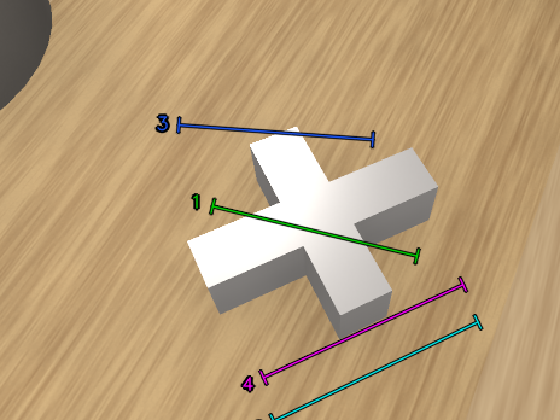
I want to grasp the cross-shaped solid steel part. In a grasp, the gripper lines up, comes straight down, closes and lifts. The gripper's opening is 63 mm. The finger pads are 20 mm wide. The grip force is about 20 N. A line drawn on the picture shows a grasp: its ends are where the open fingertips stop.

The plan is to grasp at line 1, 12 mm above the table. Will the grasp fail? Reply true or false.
false
